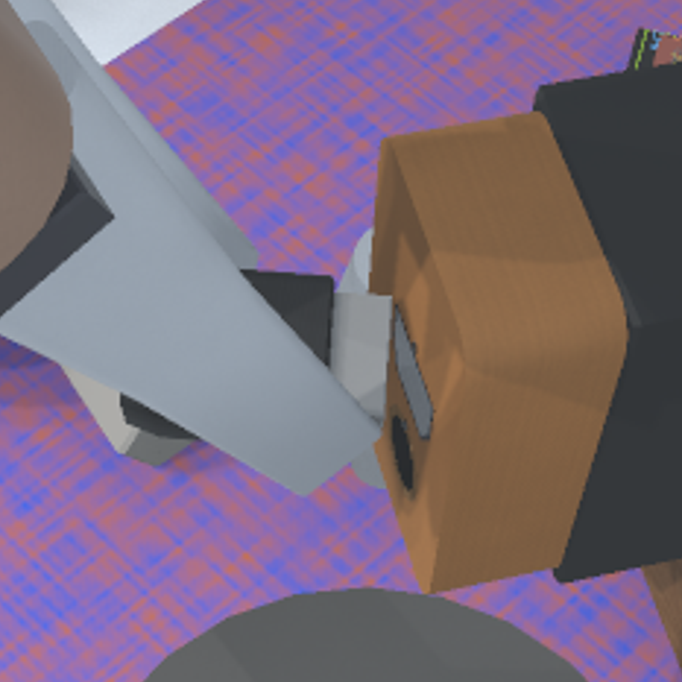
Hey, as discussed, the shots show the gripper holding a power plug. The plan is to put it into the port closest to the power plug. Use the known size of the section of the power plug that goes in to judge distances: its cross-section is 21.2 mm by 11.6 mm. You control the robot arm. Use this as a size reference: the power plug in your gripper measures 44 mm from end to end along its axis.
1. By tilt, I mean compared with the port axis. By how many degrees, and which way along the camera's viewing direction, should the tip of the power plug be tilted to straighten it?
10° away from the camera
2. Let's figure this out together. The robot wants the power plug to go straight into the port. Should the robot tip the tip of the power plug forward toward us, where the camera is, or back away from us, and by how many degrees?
Back away from us, 10 degrees.
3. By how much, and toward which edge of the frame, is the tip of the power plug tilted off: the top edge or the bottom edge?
15° toward the bottom edge
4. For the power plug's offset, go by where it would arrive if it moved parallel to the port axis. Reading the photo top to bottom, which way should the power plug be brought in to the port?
Toward the bottom
